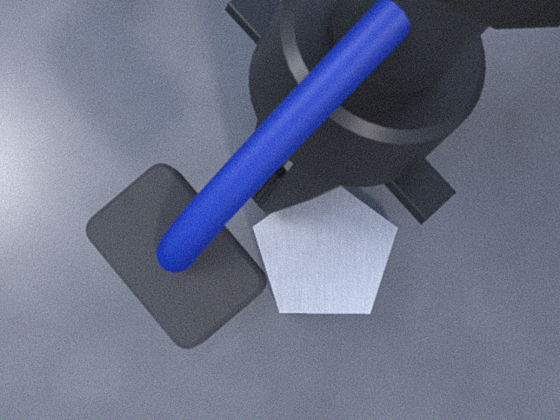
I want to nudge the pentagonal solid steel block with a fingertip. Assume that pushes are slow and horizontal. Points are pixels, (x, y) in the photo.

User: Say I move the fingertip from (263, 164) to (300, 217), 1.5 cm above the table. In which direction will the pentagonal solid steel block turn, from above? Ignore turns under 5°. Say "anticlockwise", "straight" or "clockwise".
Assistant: straight
